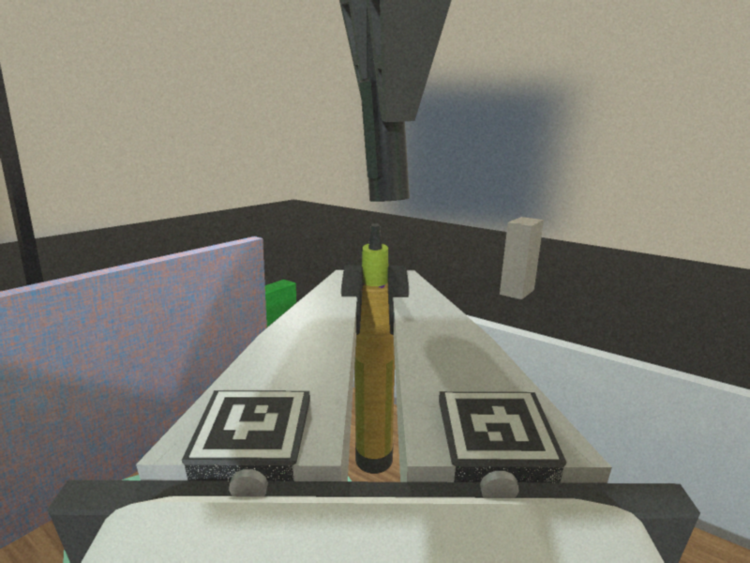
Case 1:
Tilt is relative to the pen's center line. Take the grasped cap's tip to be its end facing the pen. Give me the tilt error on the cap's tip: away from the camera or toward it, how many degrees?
Toward the camera, 14°
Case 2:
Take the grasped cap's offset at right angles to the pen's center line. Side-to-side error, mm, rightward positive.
4.2 mm
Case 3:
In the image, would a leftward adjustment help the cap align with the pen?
Yes
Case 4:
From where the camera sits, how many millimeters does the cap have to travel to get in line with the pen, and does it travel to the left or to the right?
4.2 mm, to the left
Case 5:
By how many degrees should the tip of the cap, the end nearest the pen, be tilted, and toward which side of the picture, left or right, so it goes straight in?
5° to the left
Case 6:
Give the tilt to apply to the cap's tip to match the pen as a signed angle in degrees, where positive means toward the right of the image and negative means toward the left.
-5°
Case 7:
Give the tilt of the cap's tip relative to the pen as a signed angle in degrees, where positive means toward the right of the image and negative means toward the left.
+5°
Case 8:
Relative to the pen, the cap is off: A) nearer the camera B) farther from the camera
B
